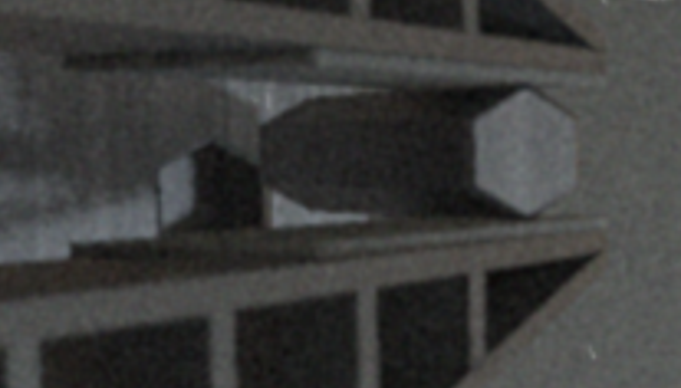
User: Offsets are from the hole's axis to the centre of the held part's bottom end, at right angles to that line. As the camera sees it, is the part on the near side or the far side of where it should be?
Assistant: the far side
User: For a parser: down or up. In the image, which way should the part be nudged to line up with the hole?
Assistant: down
